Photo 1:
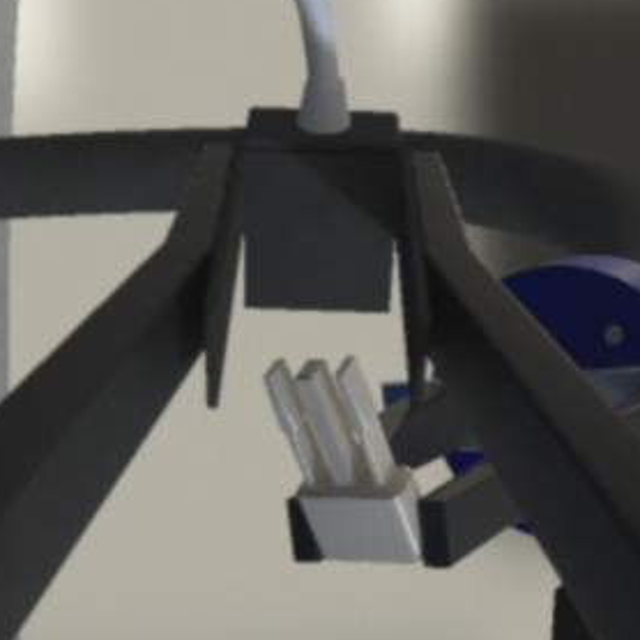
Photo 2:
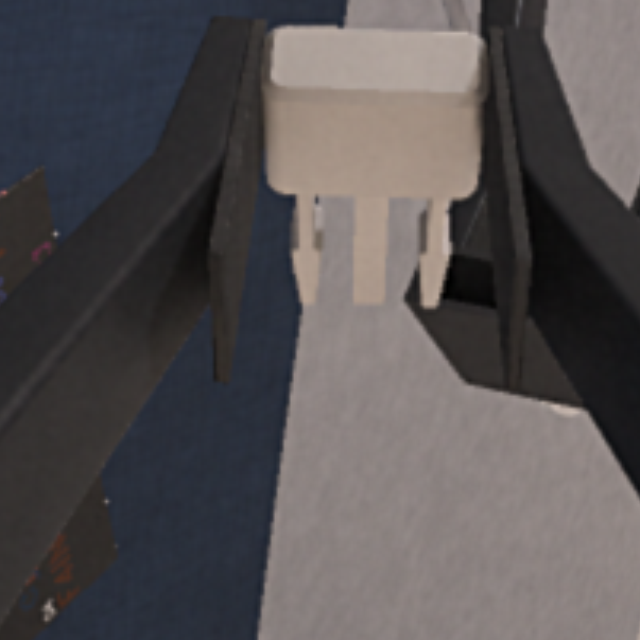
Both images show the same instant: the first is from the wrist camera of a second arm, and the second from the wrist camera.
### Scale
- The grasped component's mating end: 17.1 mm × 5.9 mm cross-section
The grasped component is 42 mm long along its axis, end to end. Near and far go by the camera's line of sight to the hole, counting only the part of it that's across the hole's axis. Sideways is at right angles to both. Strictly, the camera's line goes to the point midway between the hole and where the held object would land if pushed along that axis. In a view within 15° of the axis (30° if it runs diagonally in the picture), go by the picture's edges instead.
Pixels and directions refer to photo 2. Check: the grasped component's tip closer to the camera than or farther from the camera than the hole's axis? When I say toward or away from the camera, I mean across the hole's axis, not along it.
Closer
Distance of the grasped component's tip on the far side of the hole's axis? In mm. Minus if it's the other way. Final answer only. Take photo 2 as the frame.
-7.8
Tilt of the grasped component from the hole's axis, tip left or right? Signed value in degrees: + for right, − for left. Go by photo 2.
-18.4
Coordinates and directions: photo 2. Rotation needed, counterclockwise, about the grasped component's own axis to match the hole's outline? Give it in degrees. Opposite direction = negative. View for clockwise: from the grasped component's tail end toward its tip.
-22.2
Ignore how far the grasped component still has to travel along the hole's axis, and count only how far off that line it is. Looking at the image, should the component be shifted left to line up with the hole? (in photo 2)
No
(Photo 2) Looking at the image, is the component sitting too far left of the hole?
Yes
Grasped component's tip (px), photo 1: (308, 367)
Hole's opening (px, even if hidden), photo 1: (317, 292)
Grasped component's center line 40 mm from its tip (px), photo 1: (378, 544)
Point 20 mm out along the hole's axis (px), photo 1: (314, 398)
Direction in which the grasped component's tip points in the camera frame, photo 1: [-0.27, -0.92, -0.29]
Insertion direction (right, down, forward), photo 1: [0.07, -0.91, -0.41]
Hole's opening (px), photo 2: (484, 283)
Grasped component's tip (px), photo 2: (369, 283)
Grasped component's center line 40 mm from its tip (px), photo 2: (375, 69)
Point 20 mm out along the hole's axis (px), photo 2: (435, 204)
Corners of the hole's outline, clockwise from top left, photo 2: (433, 249), (555, 272), (538, 318), (414, 292)
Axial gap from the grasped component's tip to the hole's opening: 25.0 mm
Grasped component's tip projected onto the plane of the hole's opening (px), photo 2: (438, 375)
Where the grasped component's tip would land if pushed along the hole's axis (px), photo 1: (311, 240)
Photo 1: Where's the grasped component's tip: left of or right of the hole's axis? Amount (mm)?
Left, 1.1 mm
